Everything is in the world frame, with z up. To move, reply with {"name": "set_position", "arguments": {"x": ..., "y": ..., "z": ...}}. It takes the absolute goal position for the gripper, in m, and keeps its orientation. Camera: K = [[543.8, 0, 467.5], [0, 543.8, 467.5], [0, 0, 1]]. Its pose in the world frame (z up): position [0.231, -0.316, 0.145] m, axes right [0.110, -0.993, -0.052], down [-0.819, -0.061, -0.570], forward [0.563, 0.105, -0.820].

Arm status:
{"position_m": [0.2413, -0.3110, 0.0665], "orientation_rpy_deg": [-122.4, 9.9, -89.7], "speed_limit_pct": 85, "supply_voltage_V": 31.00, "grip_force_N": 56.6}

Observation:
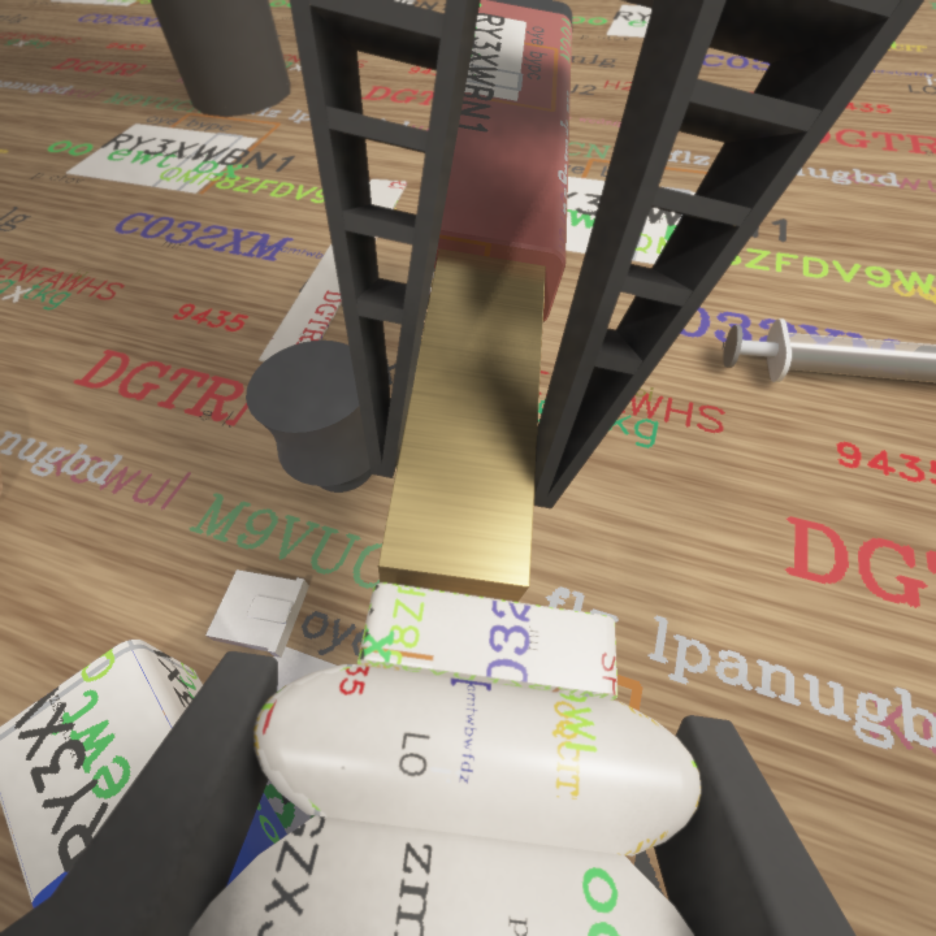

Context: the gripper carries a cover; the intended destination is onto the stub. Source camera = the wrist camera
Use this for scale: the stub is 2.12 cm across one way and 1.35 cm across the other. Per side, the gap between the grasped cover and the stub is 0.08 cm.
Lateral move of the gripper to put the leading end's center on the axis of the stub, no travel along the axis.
{"name": "set_position", "arguments": {"x": 0.2413, "y": -0.3056, "z": 0.0667}}
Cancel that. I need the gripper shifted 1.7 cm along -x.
{"name": "set_position", "arguments": {"x": 0.2243, "y": -0.3110, "z": 0.0665}}
